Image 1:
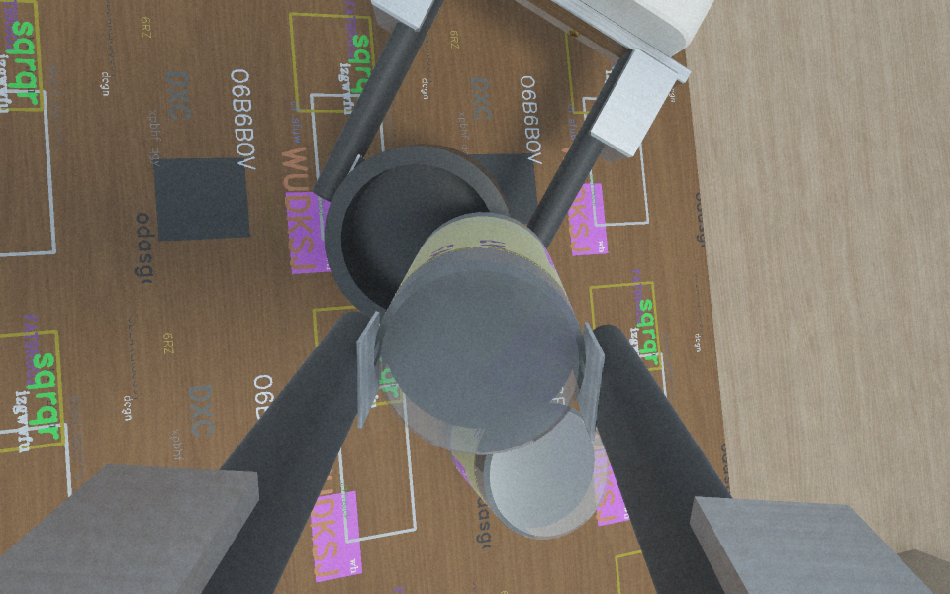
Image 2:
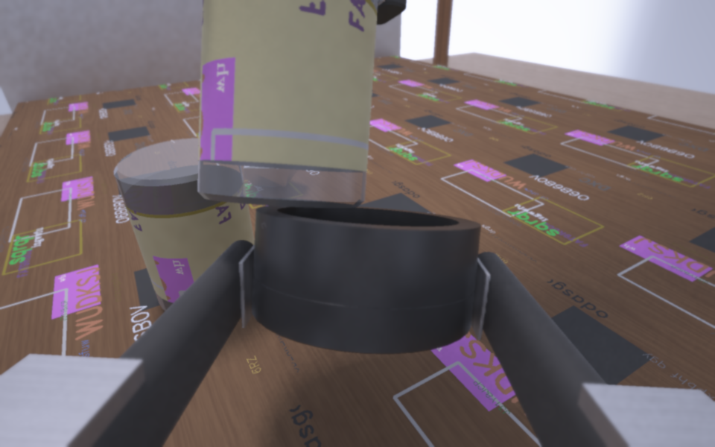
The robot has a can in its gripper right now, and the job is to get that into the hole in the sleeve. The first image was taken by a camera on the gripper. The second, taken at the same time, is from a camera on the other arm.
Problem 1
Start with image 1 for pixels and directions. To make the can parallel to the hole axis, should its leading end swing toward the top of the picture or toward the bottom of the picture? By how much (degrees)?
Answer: Down, 1°

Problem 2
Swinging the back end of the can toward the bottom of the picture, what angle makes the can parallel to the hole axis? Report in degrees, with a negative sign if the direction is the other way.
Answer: -1

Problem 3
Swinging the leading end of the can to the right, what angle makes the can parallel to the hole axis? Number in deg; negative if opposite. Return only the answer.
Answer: 0

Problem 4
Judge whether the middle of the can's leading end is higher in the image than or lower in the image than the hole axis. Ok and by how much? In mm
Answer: Lower, 14 mm

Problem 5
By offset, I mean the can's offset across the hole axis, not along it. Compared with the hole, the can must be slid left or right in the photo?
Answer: Left

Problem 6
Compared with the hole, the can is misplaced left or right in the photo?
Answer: Right

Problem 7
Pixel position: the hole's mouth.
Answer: [418, 244]

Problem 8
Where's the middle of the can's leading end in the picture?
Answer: [483, 281]

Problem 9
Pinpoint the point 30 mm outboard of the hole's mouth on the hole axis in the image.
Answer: [407, 262]

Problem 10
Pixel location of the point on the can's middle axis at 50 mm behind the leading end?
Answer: [481, 327]

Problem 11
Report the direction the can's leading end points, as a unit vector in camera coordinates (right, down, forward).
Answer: [0.03, -0.30, 0.95]

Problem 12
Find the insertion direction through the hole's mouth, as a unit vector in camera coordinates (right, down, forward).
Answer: [0.03, -0.29, 0.96]

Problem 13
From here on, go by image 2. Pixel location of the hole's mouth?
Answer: [367, 214]

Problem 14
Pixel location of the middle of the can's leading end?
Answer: [283, 201]

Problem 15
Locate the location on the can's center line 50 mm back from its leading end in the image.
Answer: [291, 49]

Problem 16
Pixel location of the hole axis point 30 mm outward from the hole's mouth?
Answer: [374, 124]

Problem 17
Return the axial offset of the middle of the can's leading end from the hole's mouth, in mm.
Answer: 2 mm

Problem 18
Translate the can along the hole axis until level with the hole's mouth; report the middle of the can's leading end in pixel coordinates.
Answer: [283, 208]

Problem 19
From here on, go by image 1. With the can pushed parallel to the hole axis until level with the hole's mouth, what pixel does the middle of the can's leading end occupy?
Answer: [483, 279]
